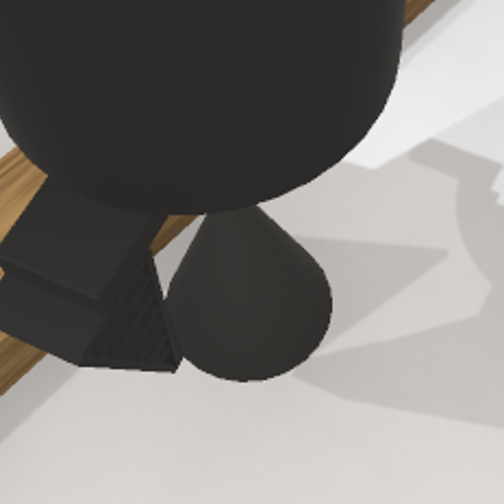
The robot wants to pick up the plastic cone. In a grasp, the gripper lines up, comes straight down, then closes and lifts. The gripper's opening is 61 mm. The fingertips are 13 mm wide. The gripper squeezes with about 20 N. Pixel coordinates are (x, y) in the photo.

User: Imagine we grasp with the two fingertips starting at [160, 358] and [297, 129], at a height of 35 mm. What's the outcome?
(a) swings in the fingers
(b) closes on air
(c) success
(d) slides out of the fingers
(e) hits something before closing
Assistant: c
